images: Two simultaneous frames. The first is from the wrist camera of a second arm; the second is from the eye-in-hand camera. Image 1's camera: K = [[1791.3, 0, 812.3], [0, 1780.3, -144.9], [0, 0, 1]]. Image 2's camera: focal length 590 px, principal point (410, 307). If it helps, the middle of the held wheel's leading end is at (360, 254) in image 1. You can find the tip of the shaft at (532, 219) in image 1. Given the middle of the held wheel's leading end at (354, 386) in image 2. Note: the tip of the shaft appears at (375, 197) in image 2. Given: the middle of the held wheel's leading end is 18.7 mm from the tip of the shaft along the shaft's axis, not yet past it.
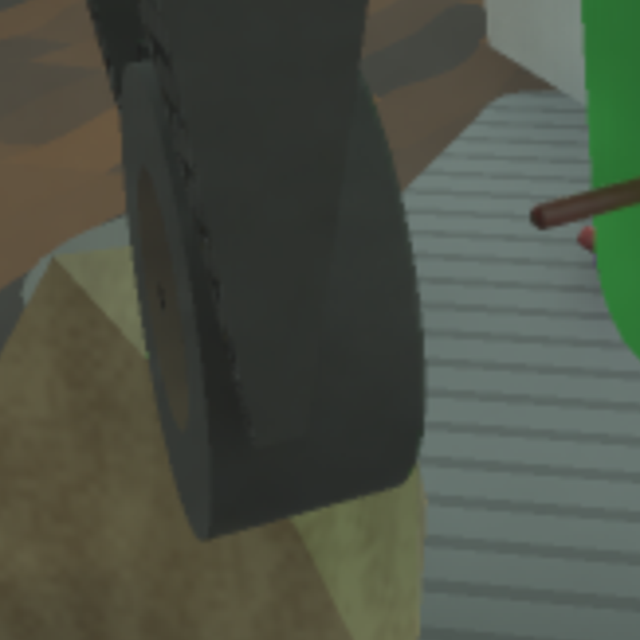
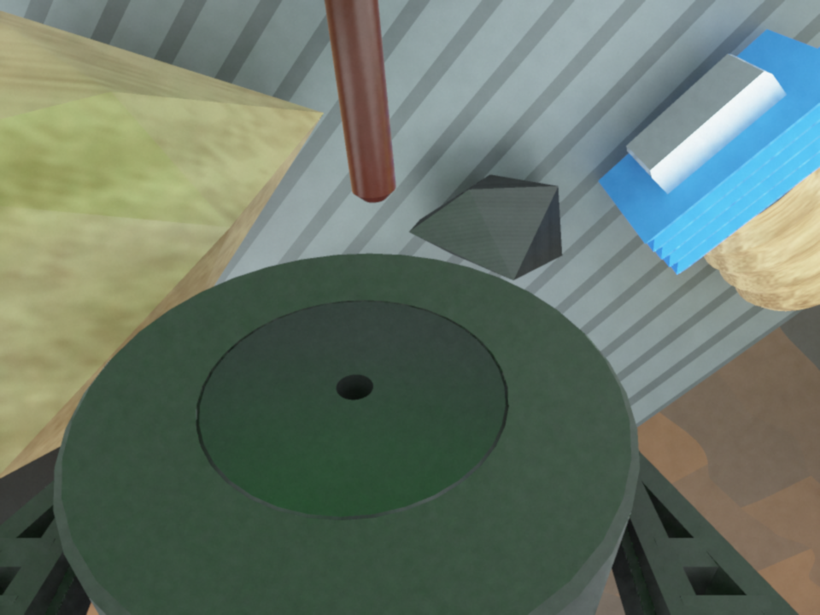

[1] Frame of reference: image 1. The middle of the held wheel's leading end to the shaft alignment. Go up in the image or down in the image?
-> Down
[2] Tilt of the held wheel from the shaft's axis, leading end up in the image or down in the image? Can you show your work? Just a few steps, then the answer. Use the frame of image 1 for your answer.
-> Leading end at (360, 254)
20 mm back along its center line: (170, 296)
If it were straight, that would be at (173, 303)
The difference has a component of 8.5 px up in the image
At about 9.67 px/mm, that's 8.5 / 9.67 = 0.9 mm
Its tail end leans asin(0.9 / 20) = 3° that way, so its leading end points down in the image
Answer: Down
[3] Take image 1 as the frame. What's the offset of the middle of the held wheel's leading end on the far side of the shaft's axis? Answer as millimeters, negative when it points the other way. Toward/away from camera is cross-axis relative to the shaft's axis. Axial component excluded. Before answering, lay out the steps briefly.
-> Image 1: leading end at (360, 254), shaft at (532, 219)
Image 2: leading end at (354, 386), shaft at (375, 197)
Let g be the gap along the axis, d the offset away from image 1's camera, and s the offset downward in image 1
s ≈ -1.1 mm
In image 1 it looks 18.9 mm out along the axis: 0.94 g + 0.35 d = 18.9
In image 2 it looks -3.9 mm across the axis (right is positive): -0.88 d + 0.47 s = -3.9
Solving: g = 18.7 mm, d = 3.8 mm
Answer: 3.8
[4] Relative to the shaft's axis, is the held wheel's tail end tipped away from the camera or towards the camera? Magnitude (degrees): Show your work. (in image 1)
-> Leading end at (360, 254)
20 mm back along its center line: (170, 296)
If it were straight, that would be at (173, 303)
The difference has a component of 2.2 px away from the camera
At about 1.78 px/mm, that's 2.2 / 1.78 = 1.2 mm
Its tail end leans asin(1.2 / 20) = 3° that way, so its leading end points towards the camera
Answer: Away, 3 deg
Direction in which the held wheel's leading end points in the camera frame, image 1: [0.88, -0.12, 0.46]
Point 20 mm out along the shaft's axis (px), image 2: (399, 397)
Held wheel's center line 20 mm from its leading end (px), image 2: (364, 520)
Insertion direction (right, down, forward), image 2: [-0.08, -0.80, -0.59]
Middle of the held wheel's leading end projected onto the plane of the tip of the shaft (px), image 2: (320, 198)
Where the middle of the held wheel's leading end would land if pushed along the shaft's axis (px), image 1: (519, 212)
